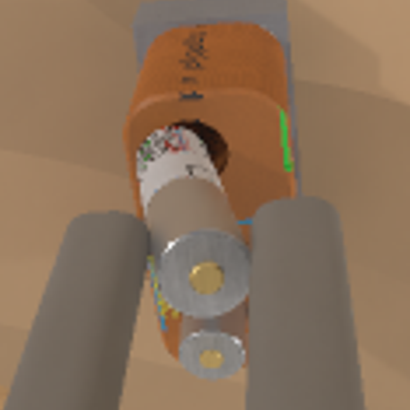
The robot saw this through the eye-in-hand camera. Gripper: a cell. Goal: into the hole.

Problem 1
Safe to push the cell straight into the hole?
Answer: Not yet. Swing the cell's tail end 9° to the left and 12° further from the camera, pivoting on its tip. Move the cell 3.4 mm to the right. Then guide it straight in.
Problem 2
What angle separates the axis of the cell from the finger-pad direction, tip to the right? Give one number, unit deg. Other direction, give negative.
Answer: -12
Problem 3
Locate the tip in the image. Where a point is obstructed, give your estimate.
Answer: [172, 161]
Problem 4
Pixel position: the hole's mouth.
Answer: [190, 154]
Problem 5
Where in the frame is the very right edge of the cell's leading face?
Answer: [207, 165]
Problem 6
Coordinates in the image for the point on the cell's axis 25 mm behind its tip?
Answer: [186, 209]
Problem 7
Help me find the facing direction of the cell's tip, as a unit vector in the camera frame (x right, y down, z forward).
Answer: [-0.20, -0.20, 0.96]
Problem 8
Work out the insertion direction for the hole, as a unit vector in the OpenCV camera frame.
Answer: [0.00, -0.38, 0.93]
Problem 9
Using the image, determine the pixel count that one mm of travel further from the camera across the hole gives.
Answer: 4.3
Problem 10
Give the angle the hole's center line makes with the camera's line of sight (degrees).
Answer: 30
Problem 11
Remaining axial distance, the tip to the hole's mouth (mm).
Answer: 3.8 mm
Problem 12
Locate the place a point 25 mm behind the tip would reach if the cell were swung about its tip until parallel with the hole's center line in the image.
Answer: [159, 233]
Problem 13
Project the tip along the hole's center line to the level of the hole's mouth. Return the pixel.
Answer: [173, 151]
